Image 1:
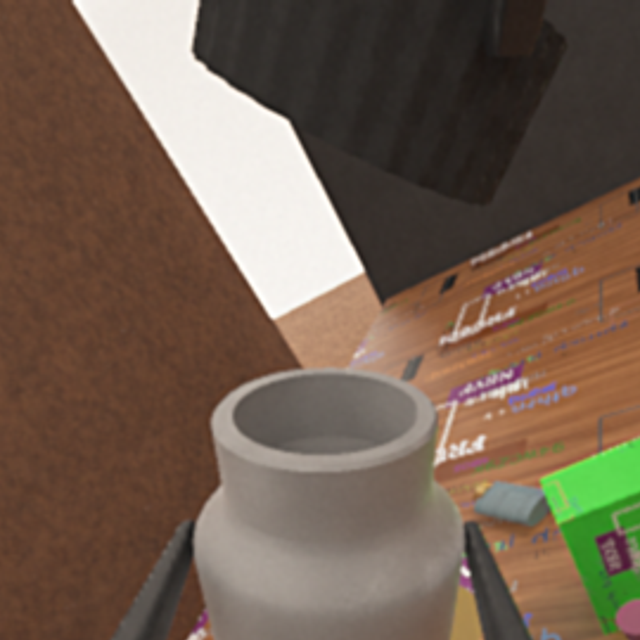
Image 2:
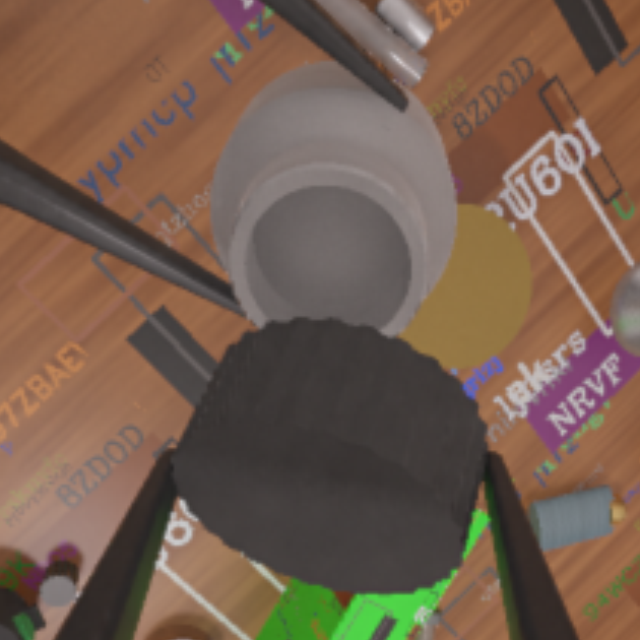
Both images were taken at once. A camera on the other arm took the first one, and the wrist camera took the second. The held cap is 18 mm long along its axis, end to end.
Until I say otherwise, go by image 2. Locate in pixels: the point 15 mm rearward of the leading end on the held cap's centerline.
x=320, y=504
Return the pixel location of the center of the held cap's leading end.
x=349, y=424
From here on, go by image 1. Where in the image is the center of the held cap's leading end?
x=351, y=128
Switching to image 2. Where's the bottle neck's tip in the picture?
x=328, y=271
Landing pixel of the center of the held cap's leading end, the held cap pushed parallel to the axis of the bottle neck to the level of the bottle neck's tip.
x=354, y=315
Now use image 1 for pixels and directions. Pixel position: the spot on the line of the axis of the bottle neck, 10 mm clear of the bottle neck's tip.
x=323, y=348
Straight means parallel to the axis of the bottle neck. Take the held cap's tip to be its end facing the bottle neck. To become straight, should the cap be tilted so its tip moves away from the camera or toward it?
It should be tilted so its tip moves toward the camera.
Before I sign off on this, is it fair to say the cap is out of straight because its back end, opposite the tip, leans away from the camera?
No
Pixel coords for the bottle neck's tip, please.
x=325, y=409
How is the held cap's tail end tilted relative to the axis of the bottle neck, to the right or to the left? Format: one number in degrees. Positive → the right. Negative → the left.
22
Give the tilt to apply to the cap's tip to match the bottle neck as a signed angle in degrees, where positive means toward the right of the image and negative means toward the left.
+22°
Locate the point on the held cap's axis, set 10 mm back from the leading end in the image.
x=380, y=37
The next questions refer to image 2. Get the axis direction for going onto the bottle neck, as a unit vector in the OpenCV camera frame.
[0.00, -0.65, 0.76]
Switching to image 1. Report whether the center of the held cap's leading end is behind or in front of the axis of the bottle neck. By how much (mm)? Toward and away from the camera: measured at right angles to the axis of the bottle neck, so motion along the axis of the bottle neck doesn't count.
Behind, 9 mm
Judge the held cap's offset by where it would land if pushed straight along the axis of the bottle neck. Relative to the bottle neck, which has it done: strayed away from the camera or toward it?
away
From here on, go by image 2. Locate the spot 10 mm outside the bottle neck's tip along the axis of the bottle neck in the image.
x=325, y=295
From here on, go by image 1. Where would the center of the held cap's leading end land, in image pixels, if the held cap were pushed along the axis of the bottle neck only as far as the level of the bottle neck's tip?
x=352, y=387
